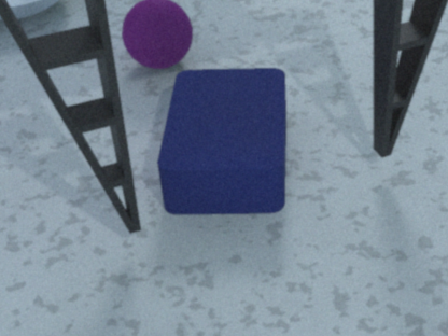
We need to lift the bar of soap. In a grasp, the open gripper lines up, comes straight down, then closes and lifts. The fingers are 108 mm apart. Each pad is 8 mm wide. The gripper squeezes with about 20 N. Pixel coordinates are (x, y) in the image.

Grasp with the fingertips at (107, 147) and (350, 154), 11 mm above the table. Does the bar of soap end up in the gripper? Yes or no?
Yes
